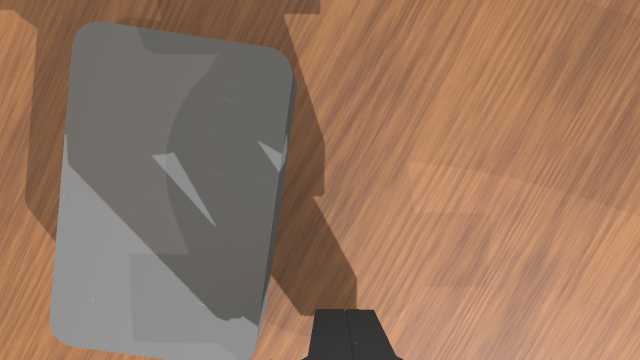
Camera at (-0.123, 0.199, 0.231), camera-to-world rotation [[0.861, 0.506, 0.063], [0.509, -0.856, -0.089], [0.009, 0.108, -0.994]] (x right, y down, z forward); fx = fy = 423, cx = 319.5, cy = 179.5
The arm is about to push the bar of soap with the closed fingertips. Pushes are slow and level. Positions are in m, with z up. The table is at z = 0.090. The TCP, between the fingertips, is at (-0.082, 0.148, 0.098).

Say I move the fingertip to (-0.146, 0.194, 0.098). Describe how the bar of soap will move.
It slides, and turns counterclockwise by about 20° (seen from above).

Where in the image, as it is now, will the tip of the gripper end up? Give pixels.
(243, 107)

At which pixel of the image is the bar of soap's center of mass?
(182, 195)
